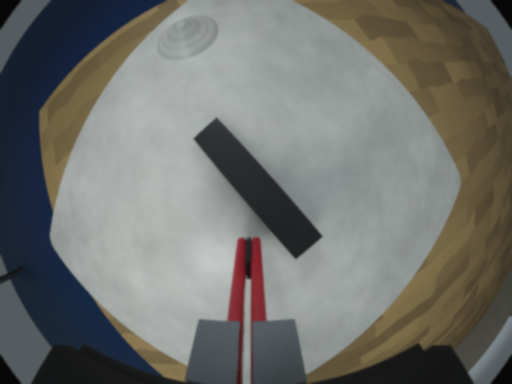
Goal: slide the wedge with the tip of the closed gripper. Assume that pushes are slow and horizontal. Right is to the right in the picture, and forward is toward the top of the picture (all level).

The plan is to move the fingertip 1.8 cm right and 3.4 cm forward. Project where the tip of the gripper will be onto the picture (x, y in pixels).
(276, 198)

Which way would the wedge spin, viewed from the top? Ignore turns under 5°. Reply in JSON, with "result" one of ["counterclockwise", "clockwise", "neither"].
{"result": "counterclockwise"}

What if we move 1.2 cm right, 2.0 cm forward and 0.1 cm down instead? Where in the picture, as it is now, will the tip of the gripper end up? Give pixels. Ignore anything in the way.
(266, 217)

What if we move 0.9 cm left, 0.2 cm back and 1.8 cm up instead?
(234, 258)

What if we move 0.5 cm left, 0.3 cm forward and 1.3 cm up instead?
(240, 248)
